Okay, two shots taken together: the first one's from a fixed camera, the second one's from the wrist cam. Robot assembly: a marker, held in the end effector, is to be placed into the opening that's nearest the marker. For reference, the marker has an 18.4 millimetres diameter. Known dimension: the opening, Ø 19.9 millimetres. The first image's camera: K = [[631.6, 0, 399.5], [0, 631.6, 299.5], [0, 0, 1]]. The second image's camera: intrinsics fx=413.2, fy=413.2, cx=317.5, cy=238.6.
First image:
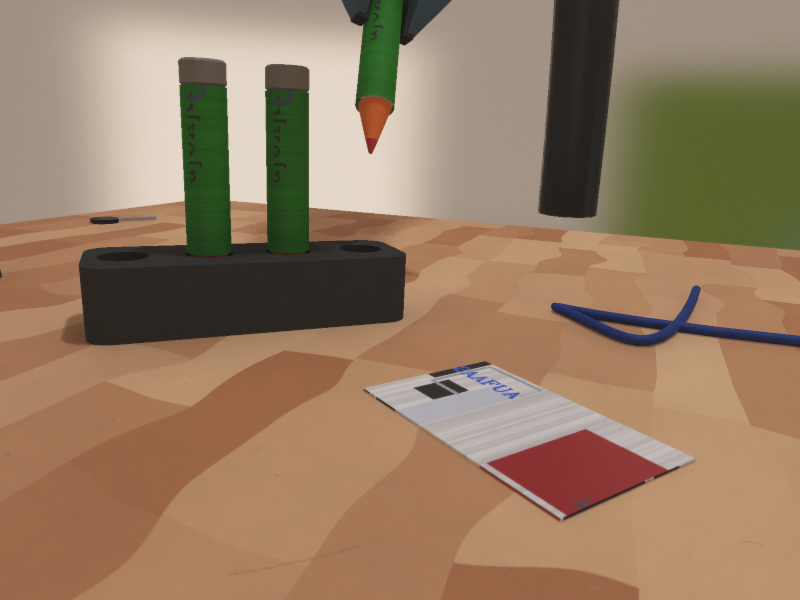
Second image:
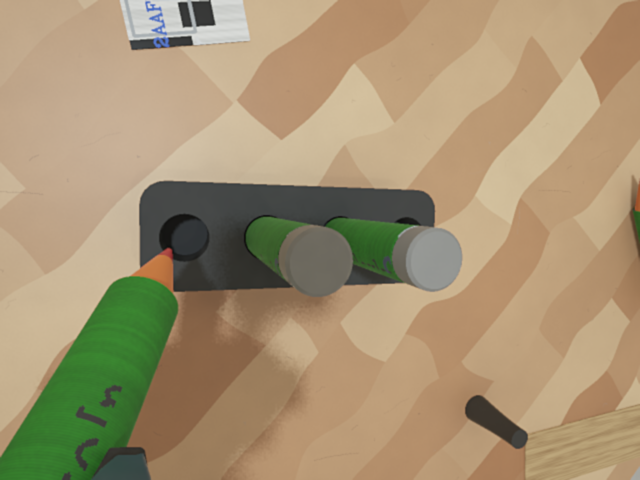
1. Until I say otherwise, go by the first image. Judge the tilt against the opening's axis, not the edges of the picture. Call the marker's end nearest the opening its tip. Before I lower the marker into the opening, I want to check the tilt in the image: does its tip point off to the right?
No

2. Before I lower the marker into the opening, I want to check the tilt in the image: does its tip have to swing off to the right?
Yes

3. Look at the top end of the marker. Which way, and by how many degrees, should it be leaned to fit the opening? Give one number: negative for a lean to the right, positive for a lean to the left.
+3°

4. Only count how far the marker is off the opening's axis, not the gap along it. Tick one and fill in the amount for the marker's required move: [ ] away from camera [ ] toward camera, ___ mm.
Toward camera, 2 mm

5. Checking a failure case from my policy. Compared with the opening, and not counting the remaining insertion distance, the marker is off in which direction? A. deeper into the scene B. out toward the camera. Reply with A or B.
A

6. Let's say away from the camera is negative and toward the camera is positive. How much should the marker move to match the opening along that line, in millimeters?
+2 mm

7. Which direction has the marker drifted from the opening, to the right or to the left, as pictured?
It has drifted to the right.

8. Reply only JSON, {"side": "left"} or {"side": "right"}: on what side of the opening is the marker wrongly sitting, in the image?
{"side": "right"}

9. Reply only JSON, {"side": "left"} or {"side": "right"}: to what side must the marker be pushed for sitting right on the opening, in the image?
{"side": "left"}

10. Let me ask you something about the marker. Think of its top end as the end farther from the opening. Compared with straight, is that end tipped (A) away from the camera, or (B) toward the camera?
A
